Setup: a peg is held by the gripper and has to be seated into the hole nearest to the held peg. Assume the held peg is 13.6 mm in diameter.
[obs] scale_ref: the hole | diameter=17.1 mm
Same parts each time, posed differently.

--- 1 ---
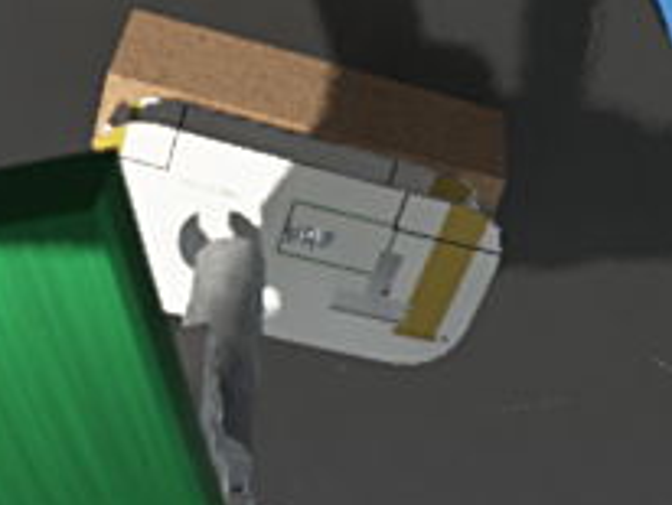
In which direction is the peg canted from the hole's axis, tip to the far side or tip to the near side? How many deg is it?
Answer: near side, 1.0 degrees

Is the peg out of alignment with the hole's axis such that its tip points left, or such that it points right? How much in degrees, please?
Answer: right, 1.0 degrees

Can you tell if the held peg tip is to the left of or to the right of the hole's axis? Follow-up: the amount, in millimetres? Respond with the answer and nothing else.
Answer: right, 3 mm

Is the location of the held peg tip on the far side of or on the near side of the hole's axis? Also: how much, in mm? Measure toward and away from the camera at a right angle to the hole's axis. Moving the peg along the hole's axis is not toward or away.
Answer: far side, 1 mm

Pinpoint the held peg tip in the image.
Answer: (231, 266)

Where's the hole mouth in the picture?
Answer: (218, 246)

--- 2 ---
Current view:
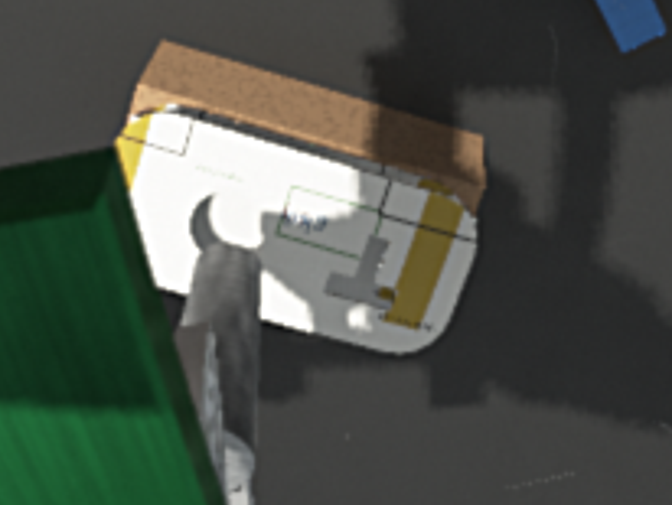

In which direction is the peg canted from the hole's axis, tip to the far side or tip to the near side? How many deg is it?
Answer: near side, 9.8 degrees

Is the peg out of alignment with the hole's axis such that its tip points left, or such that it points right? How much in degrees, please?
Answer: left, 5.8 degrees

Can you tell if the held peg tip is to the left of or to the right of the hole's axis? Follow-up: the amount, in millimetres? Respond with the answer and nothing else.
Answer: right, 3 mm

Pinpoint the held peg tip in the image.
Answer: (227, 272)

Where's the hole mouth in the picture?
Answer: (225, 228)

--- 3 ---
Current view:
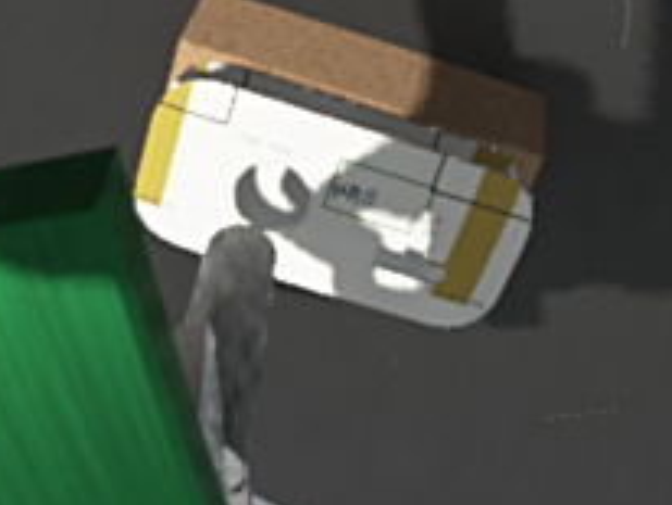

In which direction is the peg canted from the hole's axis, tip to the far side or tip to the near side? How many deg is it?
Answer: near side, 6.4 degrees

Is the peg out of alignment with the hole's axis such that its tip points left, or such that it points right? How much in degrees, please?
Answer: left, 4.8 degrees

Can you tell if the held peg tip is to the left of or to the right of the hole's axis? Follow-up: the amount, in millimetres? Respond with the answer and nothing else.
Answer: left, 2 mm

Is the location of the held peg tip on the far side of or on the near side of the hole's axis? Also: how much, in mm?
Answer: far side, 2 mm

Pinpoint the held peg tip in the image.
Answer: (241, 253)

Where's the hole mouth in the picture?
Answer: (270, 199)

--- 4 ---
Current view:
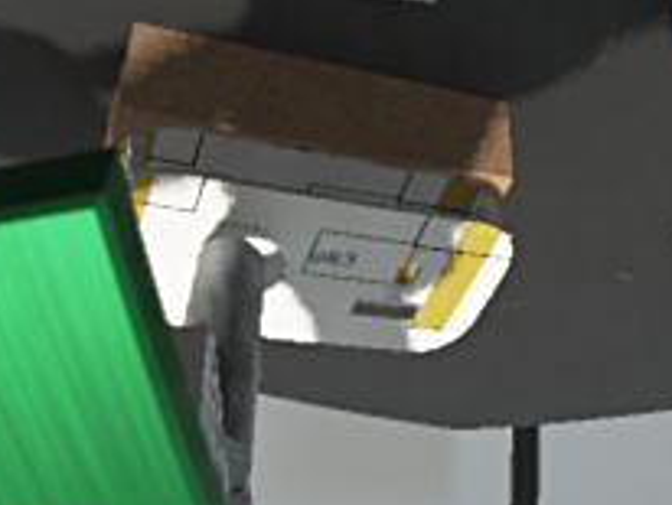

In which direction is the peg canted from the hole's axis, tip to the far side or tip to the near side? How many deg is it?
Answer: far side, 11.9 degrees

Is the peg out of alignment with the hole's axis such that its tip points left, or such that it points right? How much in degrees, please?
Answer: right, 6.5 degrees

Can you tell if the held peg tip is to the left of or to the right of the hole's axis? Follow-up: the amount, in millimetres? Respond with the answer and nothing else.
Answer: left, 3 mm

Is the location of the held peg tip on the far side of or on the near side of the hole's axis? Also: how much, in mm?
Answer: near side, 6 mm

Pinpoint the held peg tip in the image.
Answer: (231, 266)

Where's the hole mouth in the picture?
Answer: (245, 272)

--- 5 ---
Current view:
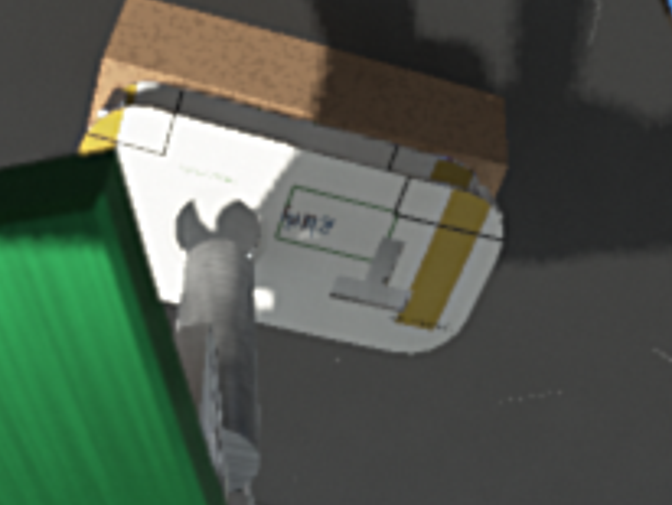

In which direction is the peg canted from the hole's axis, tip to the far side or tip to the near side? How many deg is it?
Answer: far side, 0.9 degrees

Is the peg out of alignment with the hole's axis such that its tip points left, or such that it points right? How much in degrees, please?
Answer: left, 2.1 degrees

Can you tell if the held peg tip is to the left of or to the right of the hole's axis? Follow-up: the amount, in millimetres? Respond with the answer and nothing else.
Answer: right, 1 mm

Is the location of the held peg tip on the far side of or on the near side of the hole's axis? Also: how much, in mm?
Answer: far side, 5 mm

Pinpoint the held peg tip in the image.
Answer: (218, 269)

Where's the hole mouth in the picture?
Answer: (216, 233)

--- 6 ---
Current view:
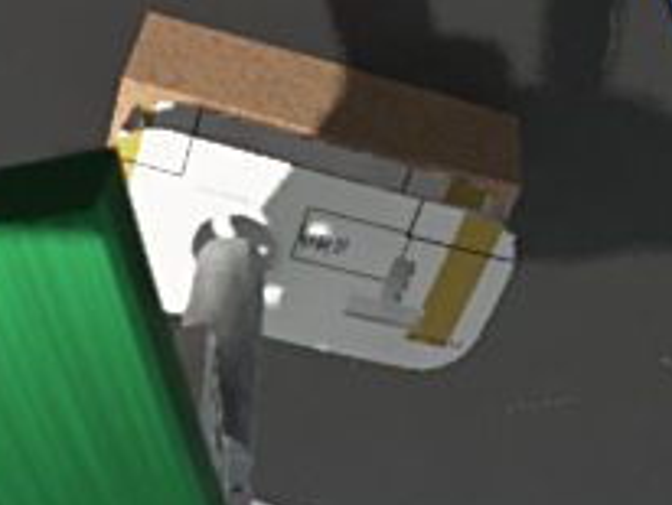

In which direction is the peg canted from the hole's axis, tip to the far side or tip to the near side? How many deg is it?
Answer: 0.0 degrees

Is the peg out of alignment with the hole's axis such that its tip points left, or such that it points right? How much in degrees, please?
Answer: 0.0 degrees

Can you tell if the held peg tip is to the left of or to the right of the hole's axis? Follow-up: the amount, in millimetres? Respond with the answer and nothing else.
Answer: 0 mm

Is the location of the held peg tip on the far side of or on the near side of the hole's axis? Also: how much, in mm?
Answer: 0 mm

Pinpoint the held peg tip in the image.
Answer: (231, 266)

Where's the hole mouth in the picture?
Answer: (233, 252)

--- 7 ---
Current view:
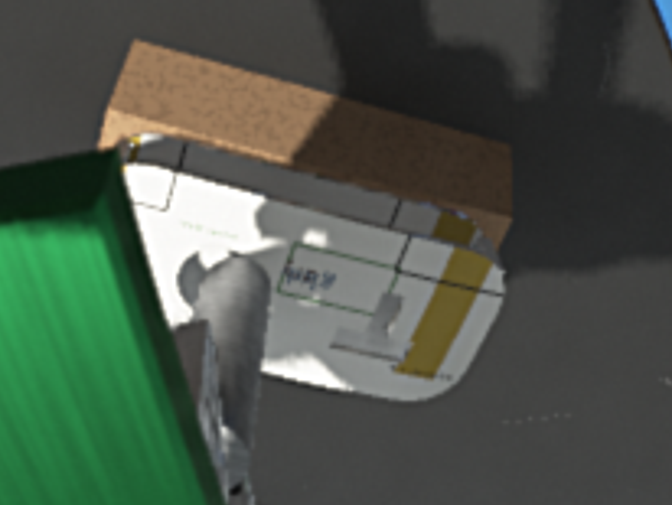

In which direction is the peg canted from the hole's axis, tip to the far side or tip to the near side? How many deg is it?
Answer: far side, 6.2 degrees

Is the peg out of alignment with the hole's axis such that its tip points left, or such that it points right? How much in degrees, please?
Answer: right, 2.3 degrees

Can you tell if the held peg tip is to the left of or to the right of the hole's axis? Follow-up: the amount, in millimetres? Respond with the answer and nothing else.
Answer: right, 4 mm

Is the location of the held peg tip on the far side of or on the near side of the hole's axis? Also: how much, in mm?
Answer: near side, 1 mm

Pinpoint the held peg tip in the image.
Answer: (236, 287)

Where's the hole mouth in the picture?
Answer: (218, 286)
